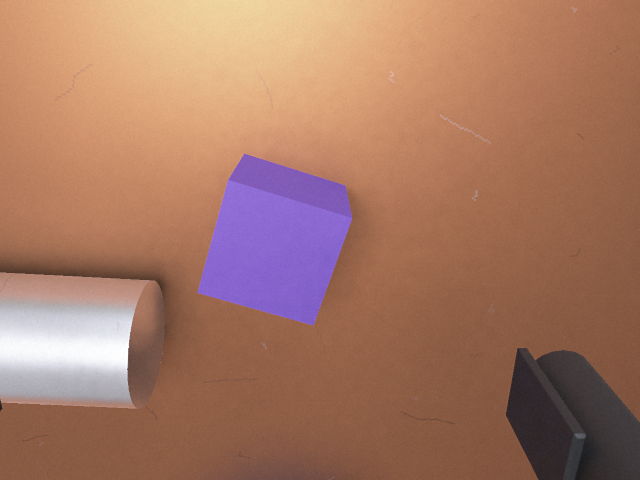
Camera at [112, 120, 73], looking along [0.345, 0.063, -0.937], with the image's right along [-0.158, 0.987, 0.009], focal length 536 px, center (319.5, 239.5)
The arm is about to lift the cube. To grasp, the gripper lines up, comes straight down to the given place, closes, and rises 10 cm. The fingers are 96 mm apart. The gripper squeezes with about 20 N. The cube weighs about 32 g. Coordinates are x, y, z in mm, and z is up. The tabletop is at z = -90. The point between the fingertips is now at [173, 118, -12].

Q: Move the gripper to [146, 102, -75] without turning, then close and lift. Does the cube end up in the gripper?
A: No

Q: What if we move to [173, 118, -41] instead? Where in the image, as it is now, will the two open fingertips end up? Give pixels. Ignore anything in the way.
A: [65, 301] and [468, 308]
